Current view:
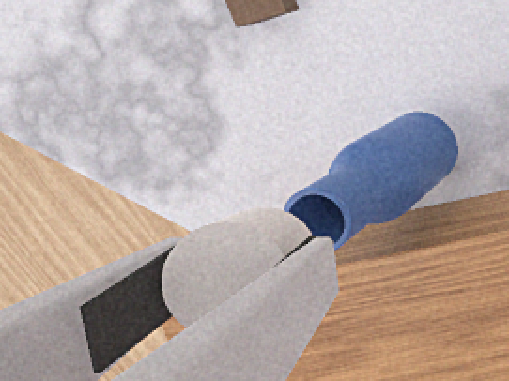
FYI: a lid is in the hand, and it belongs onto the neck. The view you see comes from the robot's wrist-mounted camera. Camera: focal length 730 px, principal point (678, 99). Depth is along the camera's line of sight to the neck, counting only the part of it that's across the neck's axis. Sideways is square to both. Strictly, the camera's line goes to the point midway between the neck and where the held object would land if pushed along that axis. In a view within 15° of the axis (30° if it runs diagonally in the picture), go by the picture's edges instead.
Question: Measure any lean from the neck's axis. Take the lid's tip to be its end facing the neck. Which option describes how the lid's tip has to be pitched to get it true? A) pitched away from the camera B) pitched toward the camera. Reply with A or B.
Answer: B

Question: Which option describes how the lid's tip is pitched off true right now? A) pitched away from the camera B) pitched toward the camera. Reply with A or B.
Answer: A
